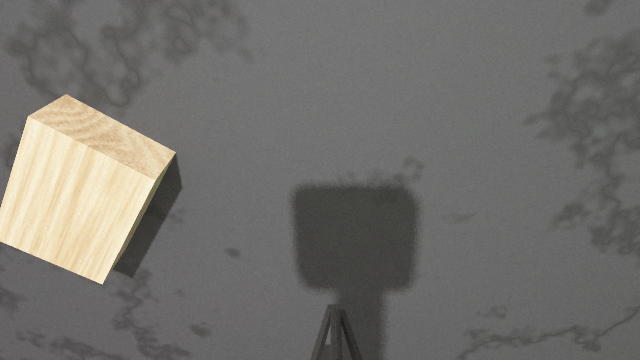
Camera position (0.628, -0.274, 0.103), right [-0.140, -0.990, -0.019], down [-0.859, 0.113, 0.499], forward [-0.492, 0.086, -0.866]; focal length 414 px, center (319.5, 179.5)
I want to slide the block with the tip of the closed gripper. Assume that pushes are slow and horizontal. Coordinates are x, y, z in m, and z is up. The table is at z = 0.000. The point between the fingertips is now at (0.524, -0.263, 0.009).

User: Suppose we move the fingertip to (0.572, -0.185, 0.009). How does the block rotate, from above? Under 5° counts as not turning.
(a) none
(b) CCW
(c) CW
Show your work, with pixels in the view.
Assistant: The push goes from (335, 314) to (41, 219).
In the view, it goes mostly left.
The center of mass is at (85, 194). Projected to the push's height, it's at (82, 197).
The push's line passes below the center of mass.
Pushing left, below the center of mass, turns it clockwise.
Answer: c

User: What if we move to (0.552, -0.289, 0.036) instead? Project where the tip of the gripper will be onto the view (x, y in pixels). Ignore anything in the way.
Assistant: (438, 310)
